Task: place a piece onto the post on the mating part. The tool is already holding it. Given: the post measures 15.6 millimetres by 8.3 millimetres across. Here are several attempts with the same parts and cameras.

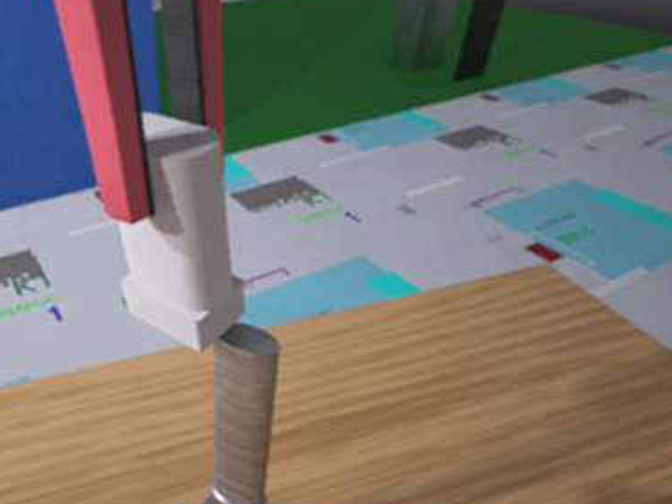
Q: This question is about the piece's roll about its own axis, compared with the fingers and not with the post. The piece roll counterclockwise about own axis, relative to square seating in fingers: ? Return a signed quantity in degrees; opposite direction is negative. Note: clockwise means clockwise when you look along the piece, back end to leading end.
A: -1
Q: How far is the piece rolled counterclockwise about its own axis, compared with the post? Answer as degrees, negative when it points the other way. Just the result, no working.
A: -11
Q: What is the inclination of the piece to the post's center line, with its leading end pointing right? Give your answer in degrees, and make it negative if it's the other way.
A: 5

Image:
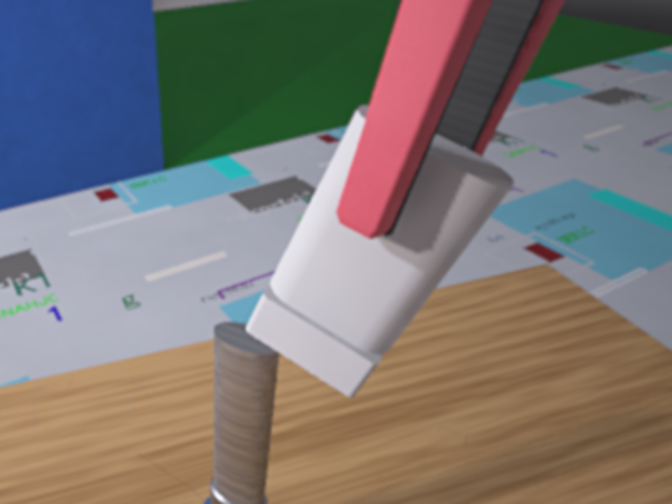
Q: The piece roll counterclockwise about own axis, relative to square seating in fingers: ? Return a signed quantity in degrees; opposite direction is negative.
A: 19
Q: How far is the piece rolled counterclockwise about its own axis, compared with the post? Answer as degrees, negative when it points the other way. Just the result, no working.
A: 0
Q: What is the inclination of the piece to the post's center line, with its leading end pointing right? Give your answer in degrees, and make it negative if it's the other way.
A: -19

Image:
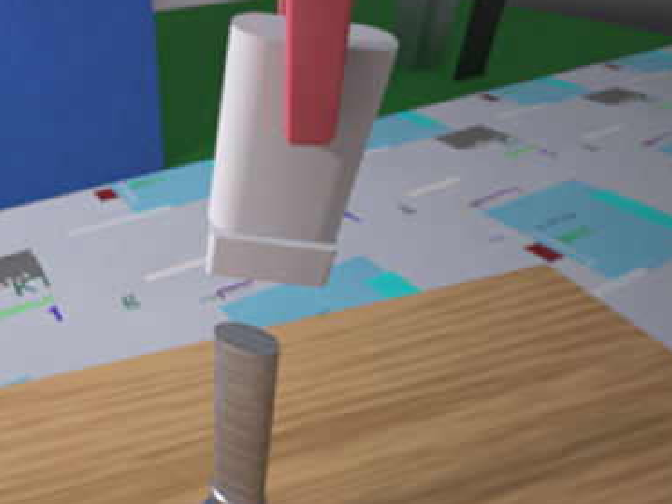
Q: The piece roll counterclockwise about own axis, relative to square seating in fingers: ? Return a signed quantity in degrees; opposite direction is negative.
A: 0
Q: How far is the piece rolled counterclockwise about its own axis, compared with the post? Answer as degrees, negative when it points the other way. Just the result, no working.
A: 26
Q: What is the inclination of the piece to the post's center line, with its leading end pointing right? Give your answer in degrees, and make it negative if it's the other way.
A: -7

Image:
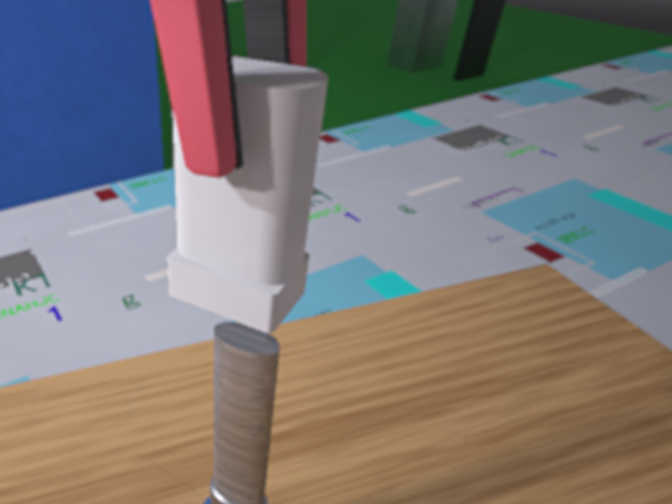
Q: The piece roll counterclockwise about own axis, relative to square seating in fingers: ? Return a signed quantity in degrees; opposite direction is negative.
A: 7
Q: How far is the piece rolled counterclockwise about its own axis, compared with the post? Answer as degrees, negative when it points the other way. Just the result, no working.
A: -2
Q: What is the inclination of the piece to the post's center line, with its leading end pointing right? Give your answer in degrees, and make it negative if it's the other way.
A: -1

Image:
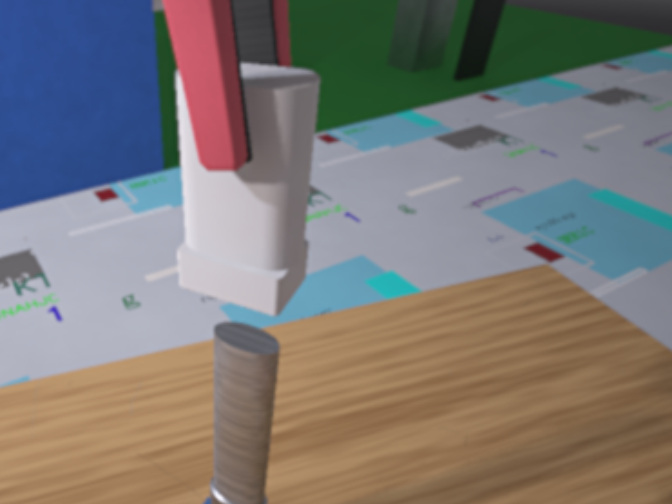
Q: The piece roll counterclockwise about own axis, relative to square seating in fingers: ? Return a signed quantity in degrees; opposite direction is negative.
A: 0
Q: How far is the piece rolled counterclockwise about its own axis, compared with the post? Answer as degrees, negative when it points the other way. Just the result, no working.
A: 0
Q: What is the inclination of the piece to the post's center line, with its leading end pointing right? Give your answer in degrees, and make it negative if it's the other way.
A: 1

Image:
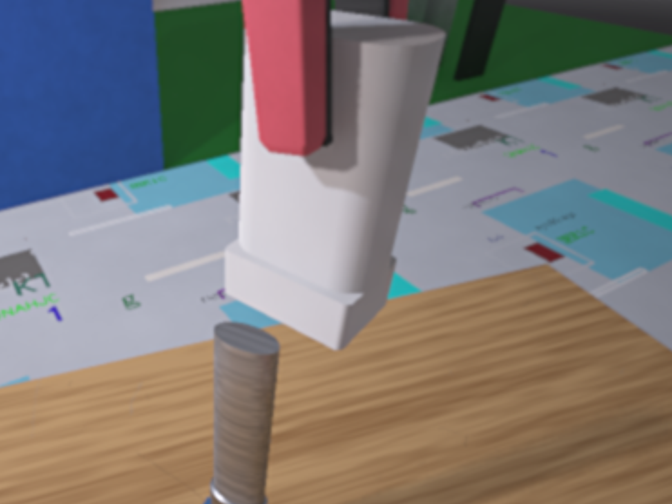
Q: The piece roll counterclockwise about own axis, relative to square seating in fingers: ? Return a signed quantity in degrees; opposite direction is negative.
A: 0
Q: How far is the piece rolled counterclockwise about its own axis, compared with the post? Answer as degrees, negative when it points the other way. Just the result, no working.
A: -12
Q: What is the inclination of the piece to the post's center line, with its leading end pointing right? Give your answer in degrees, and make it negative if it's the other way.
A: 0

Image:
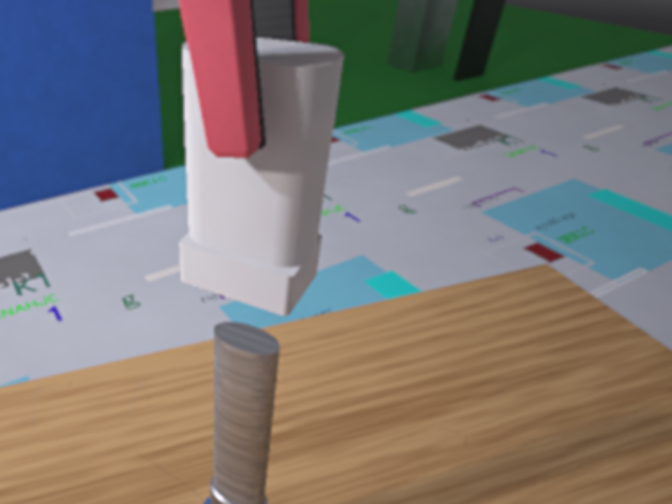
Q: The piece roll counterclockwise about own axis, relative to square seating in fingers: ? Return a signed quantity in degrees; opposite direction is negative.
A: 0
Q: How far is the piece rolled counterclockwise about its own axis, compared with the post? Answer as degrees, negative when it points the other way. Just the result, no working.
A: 0
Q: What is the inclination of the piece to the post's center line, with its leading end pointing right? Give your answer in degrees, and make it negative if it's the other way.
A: 0
